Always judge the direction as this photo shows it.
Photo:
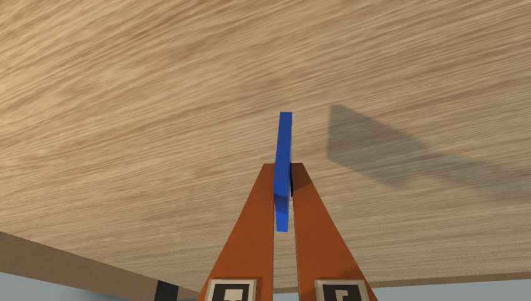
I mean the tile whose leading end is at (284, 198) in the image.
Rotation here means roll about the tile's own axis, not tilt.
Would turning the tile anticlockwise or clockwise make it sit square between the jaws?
Anticlockwise

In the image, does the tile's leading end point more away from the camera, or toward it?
Away

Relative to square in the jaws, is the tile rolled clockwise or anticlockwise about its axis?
Clockwise
